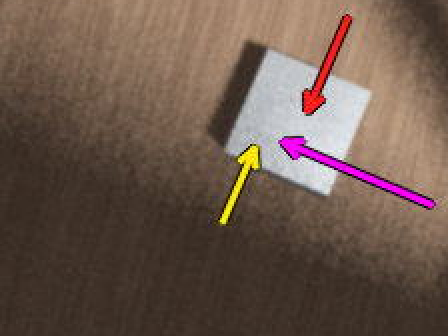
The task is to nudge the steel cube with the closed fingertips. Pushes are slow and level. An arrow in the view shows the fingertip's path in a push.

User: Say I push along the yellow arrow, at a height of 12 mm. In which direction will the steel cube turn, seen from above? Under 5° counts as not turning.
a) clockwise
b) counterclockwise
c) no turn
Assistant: a
